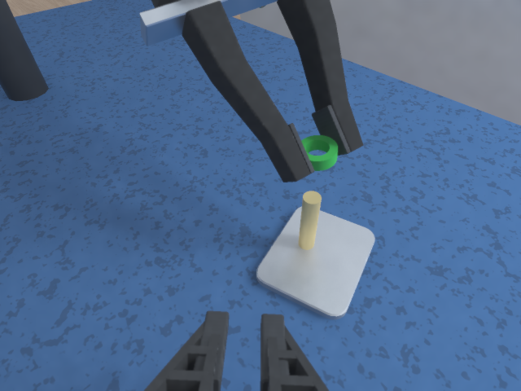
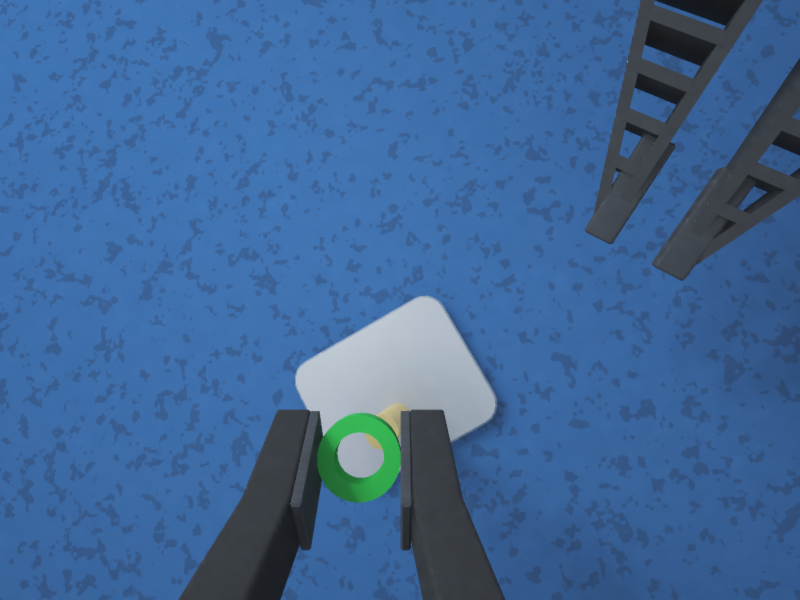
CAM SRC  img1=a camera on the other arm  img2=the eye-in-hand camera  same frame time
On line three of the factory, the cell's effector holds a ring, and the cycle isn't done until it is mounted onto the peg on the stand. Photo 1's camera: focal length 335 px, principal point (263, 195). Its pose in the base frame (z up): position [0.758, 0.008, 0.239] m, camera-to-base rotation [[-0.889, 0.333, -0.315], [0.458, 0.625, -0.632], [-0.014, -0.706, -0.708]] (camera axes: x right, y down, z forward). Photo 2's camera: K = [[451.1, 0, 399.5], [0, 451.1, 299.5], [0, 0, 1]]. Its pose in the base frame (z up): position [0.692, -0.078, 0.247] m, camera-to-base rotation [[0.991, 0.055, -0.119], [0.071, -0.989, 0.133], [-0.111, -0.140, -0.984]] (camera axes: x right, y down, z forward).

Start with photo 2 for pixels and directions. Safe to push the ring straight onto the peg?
Not yet. Swing the ring's rear end 6.4° to the left, pivoting on its leading end. Move the ring 1.1 mm to the right and 1.1 mm toward the top of the picture. Then push it straight on.
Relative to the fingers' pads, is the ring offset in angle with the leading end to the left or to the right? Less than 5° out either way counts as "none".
none
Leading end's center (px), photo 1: (317, 157)
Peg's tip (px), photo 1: (312, 197)
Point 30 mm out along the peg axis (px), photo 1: (317, 156)
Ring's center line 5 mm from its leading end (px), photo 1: (317, 150)
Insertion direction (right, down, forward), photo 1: [0.01, 0.71, 0.71]
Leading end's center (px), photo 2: (361, 452)
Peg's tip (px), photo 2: (381, 432)
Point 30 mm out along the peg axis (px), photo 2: (364, 449)
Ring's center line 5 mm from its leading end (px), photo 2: (359, 456)
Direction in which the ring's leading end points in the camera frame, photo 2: [0.00, 0.14, 0.99]
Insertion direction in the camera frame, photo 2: [0.11, 0.14, 0.98]
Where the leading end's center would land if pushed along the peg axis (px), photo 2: (378, 435)
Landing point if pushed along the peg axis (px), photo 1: (312, 195)
